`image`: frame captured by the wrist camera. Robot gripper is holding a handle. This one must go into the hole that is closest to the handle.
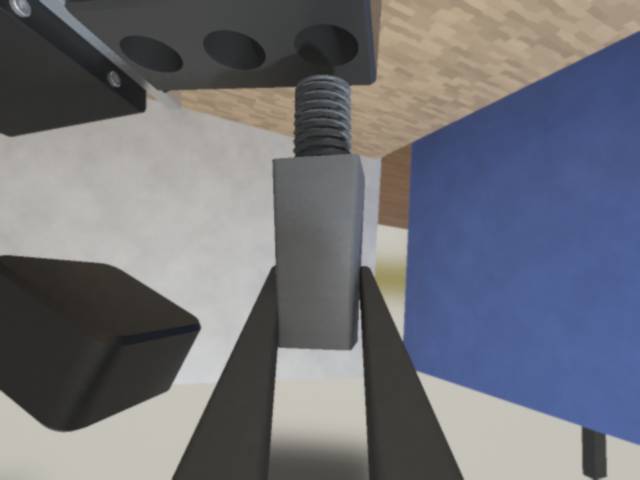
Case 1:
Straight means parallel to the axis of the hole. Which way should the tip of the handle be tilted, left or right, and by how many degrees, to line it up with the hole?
Right, 4.3 degrees

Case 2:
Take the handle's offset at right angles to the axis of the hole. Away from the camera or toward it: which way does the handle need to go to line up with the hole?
toward

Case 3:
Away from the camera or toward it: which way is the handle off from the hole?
away
